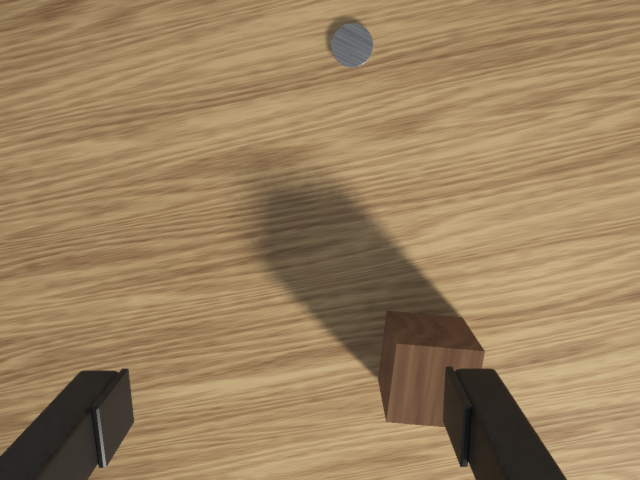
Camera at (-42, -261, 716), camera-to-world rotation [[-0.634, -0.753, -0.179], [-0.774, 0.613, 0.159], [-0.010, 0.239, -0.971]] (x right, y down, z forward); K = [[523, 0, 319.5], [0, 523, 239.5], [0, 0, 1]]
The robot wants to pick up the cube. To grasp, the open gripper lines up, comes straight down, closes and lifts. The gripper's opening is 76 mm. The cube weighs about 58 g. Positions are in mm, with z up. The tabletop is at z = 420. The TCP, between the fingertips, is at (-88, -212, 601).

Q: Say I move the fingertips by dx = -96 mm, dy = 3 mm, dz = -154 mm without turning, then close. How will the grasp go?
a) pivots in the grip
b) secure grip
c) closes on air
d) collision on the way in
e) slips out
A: b

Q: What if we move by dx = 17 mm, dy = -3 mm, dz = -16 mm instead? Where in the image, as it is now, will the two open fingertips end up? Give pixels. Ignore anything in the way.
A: (116, 310) and (401, 308)

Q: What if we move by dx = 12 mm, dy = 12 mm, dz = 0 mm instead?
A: (61, 387) and (373, 385)
